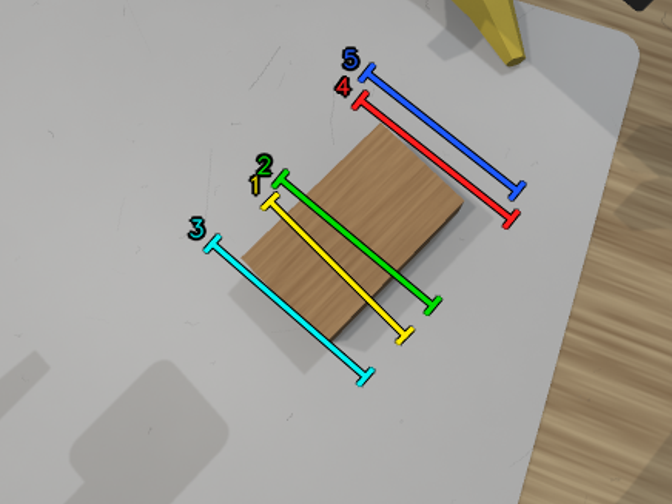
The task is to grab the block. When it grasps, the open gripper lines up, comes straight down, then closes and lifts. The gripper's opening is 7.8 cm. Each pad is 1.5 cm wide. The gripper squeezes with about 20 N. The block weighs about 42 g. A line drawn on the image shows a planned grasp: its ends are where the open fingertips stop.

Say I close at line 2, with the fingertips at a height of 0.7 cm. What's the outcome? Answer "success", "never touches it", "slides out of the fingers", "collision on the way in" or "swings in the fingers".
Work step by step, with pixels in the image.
Open fingertips: [280, 178] and [432, 305]
Way in: clear.
The fingers overlap it by 1.5 cm from their tips.
Width at the pads: 4.4 cm
Once gripped, the pads press on it head-on.
Weight: about 42 g
Center of mass: [355, 233], 0.2 cm horizontally from the middle of where it's gripped
The pads can hold that.
Answer: success
